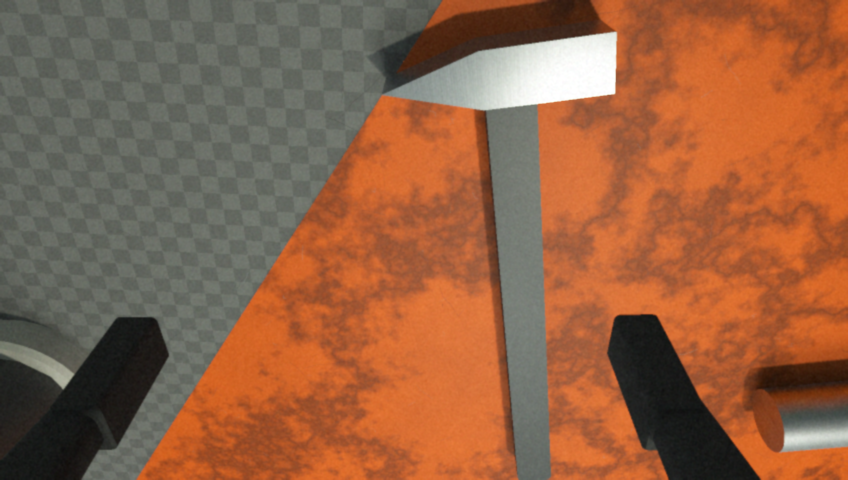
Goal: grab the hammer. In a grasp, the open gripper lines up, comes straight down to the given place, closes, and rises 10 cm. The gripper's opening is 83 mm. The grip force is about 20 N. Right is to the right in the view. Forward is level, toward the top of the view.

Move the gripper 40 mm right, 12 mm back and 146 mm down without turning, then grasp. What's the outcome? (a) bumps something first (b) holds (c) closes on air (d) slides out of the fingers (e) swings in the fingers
c

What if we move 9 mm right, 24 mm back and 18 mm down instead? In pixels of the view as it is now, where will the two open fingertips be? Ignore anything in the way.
(258, 361) and (611, 360)

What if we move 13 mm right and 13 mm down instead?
(251, 295) and (656, 293)
